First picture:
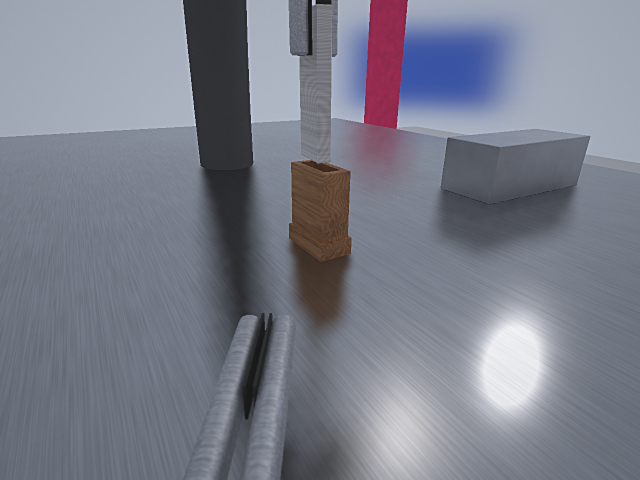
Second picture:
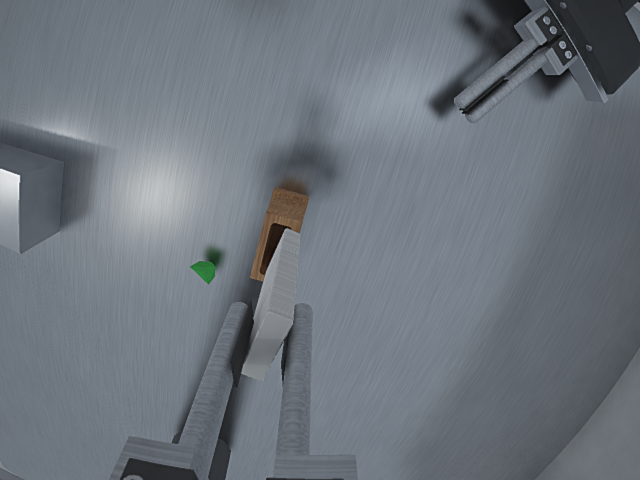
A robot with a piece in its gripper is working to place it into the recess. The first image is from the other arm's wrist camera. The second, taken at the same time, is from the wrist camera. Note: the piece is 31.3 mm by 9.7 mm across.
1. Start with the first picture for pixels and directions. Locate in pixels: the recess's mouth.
(319, 166)

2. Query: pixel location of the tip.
(315, 158)

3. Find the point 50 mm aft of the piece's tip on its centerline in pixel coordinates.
(314, 78)

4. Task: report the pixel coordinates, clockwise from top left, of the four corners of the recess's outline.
(299, 162), (314, 160), (341, 170), (324, 172)

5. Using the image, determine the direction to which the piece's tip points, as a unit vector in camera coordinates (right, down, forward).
[0.00, 0.91, 0.40]

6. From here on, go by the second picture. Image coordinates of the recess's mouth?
(275, 251)

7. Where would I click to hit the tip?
(283, 254)

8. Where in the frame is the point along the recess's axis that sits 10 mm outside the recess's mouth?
(273, 257)

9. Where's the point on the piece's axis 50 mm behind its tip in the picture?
(274, 297)

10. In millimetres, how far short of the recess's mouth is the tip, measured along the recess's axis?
6.3 mm

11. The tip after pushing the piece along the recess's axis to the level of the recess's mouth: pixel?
(284, 250)

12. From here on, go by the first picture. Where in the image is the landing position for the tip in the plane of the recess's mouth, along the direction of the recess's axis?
(315, 167)

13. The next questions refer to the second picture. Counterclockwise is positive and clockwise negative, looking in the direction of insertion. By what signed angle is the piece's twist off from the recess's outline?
-9°

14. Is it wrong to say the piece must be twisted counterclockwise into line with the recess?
No

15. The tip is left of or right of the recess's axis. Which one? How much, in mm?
Right, 4.9 mm

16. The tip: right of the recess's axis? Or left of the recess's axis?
Right

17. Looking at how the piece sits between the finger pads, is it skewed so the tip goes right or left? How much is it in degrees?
Left, 1 deg

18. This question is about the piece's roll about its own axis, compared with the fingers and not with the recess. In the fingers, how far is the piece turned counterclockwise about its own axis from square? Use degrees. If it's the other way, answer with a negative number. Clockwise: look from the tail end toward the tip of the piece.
-25

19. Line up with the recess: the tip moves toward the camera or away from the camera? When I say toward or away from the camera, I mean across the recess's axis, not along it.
Away

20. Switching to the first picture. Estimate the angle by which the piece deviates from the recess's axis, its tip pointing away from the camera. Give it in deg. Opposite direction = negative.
0
